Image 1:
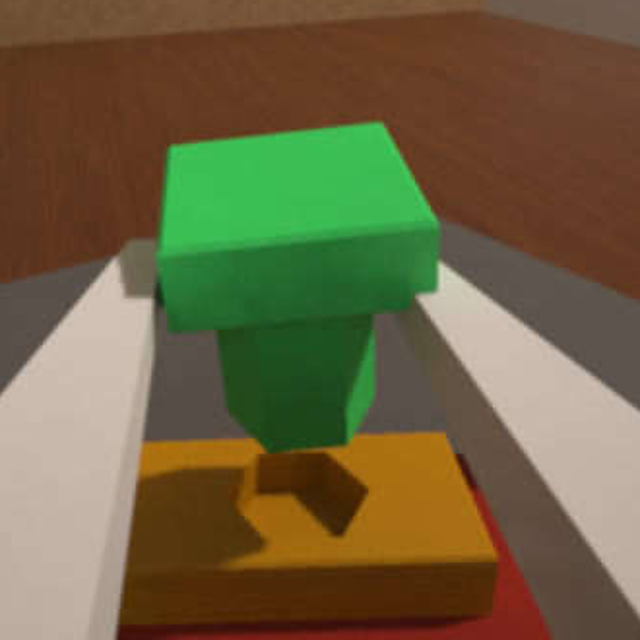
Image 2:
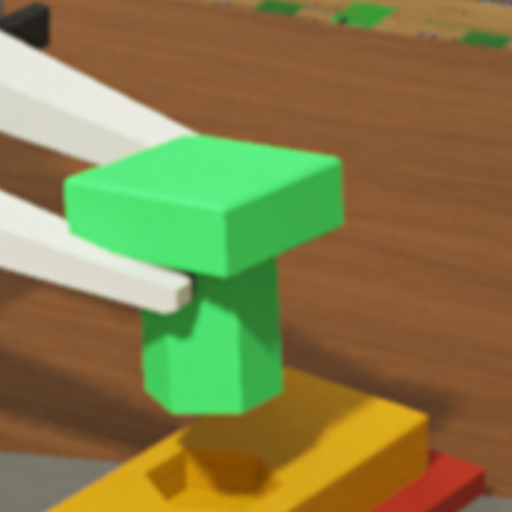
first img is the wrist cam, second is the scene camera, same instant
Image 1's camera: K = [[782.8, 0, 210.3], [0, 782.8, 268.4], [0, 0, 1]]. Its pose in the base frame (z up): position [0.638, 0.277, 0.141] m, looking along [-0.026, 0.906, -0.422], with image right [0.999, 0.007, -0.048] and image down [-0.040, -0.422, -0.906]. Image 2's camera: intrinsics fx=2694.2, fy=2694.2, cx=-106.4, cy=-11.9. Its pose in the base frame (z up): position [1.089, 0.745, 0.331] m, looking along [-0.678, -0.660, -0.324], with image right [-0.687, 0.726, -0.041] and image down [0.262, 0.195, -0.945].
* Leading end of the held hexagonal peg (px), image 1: (300, 404)
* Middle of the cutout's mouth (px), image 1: (297, 492)
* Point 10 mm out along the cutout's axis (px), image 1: (297, 455)
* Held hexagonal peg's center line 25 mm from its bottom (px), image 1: (293, 305)
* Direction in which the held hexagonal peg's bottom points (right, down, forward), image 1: [0.12, 0.85, 0.51]
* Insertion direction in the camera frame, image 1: [0.05, 0.91, 0.42]
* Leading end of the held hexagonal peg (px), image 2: (213, 390)
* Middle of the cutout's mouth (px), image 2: (213, 479)
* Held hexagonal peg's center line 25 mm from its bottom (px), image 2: (208, 285)
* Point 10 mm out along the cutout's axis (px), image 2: (213, 440)
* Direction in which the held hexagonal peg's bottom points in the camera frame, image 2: [0.07, 0.98, 0.21]
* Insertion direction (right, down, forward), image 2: [0.04, 0.95, 0.32]
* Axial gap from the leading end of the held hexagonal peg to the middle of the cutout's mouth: 23 mm
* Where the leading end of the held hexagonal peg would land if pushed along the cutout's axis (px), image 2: (213, 481)
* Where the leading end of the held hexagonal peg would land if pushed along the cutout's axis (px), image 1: (300, 490)
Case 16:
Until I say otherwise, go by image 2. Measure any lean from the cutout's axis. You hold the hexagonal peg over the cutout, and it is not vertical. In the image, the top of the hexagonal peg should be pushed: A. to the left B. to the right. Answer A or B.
B
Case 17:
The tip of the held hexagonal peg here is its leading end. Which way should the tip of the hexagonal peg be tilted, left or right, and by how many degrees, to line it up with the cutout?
Left, 2 degrees
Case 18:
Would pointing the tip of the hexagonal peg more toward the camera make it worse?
Yes
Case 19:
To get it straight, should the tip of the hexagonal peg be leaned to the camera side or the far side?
Lean it 7° to the far side.
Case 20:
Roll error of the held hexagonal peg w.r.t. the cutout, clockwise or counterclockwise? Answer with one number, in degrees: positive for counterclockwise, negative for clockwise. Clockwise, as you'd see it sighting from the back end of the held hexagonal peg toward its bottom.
0
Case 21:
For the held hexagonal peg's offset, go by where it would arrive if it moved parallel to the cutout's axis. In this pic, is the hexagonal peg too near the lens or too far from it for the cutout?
Too near
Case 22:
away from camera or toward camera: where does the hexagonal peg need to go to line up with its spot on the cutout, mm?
away from camera, 1 mm
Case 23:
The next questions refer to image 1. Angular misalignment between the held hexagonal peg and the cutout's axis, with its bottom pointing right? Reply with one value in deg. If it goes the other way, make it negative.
3
